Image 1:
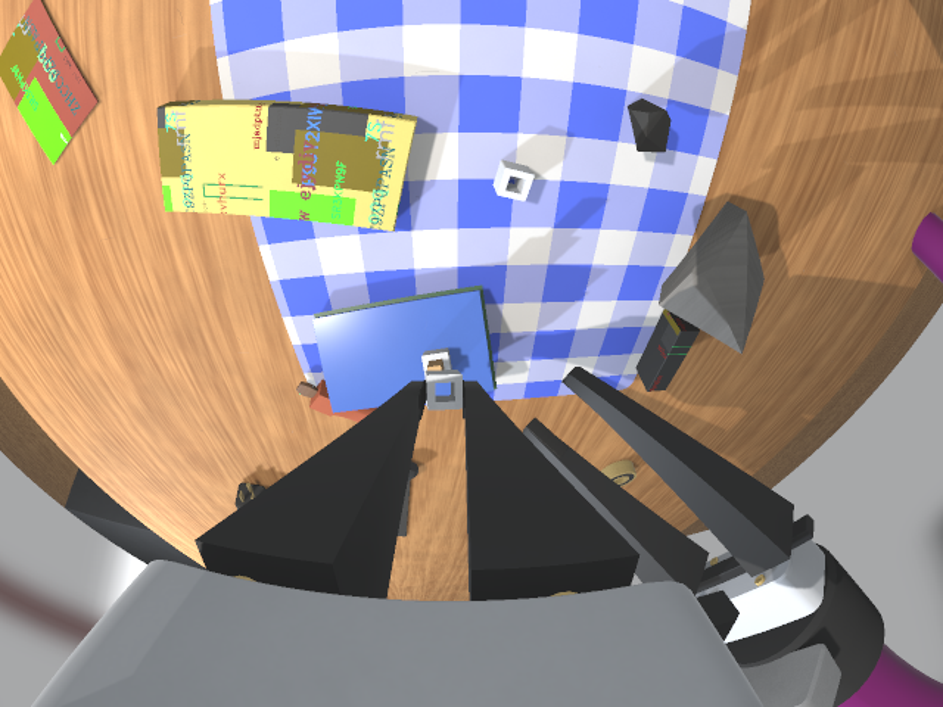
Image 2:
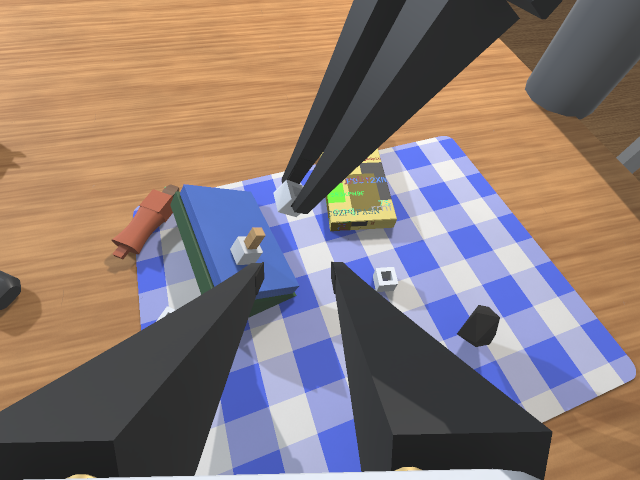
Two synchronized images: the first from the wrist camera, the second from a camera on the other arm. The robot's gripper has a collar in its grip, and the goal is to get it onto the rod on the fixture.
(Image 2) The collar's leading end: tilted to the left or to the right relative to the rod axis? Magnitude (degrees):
10 degrees left
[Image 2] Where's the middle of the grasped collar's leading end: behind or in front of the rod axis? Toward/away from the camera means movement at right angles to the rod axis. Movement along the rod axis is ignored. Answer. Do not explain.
in front
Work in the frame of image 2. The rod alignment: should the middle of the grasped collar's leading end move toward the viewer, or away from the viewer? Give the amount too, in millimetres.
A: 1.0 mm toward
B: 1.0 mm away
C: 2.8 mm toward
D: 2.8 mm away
D
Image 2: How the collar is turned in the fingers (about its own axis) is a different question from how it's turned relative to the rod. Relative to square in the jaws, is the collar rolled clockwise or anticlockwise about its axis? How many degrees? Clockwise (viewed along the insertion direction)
0 degrees
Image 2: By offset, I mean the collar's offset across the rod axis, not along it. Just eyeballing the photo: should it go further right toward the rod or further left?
It should go further left.
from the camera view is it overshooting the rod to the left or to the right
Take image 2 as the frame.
to the right
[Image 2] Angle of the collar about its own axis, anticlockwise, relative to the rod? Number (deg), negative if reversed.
-8
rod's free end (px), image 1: (434, 373)
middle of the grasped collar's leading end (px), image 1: (441, 386)
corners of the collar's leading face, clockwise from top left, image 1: (424, 370), (457, 369), (458, 401), (425, 403)
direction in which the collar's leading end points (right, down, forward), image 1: [-0.18, -0.10, 0.98]
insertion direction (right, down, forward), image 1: [-0.02, -0.20, 0.98]
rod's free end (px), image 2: (259, 231)
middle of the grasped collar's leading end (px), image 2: (284, 205)
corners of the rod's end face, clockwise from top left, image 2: (252, 227), (261, 227), (265, 235), (256, 235)
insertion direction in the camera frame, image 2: [-0.54, 0.64, 0.55]
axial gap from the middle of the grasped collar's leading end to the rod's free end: 27.8 mm
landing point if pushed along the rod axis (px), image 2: (263, 237)
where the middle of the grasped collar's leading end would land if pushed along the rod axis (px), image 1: (444, 370)
